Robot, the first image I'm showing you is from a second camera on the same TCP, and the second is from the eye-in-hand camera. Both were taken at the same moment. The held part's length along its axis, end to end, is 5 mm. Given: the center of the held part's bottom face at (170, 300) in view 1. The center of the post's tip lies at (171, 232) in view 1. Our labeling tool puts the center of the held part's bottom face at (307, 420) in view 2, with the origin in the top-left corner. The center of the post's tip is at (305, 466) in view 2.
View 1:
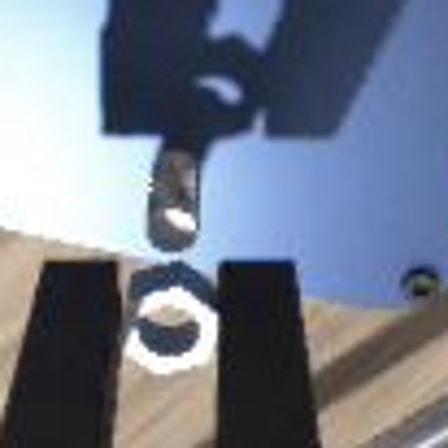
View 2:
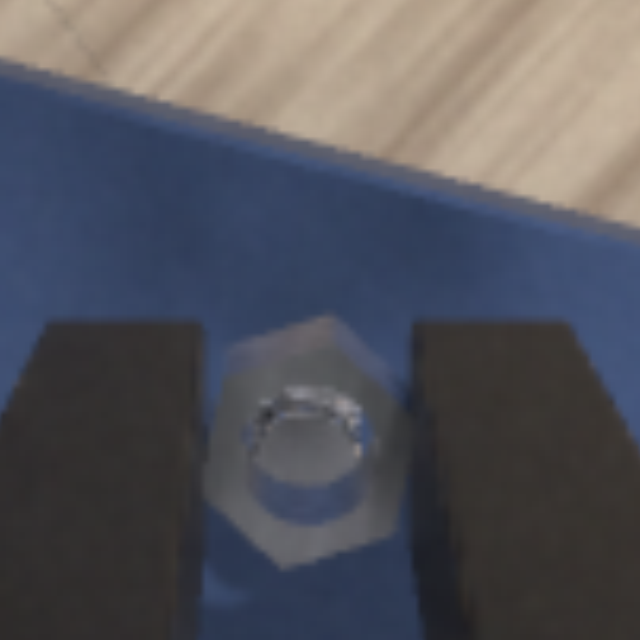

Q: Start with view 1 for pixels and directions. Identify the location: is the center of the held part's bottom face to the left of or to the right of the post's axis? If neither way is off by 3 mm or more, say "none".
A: none
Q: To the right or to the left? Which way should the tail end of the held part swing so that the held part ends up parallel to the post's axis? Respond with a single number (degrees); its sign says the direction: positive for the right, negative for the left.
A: -0.3
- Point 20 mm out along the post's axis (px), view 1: (163, 355)
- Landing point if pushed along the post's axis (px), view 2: (305, 382)
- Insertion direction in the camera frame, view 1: [0.00, -0.38, 0.93]
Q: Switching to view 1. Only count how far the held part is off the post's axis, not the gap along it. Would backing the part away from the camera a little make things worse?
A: Yes
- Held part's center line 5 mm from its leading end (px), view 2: (308, 455)
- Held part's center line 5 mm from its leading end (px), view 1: (168, 330)
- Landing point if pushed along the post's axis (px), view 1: (172, 266)
